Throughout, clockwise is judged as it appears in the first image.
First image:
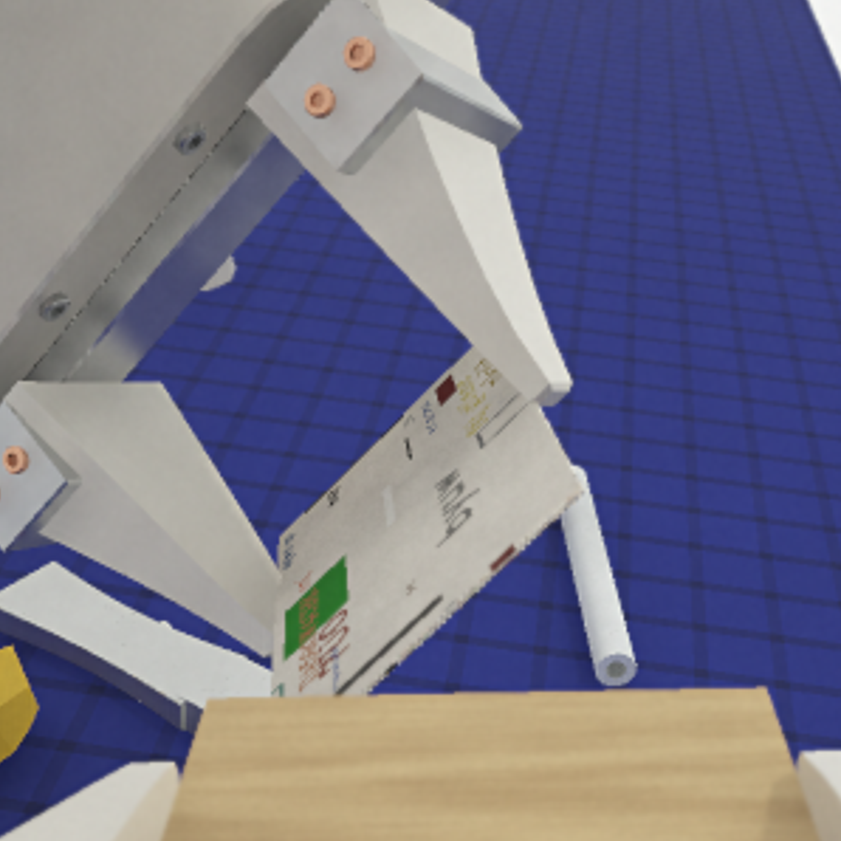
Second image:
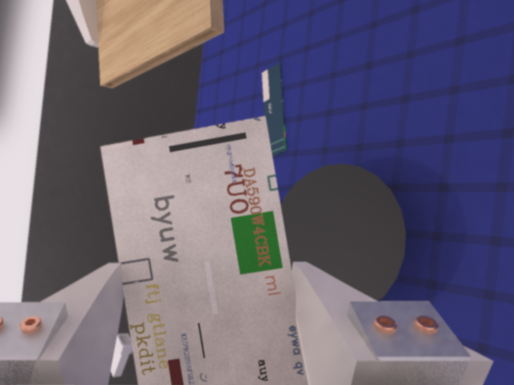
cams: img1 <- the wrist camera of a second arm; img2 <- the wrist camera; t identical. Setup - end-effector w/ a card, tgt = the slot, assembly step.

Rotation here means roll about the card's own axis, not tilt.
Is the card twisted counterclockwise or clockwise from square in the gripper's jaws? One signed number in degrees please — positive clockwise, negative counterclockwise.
3
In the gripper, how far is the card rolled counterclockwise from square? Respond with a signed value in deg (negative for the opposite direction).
-3
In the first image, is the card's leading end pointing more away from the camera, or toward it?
toward
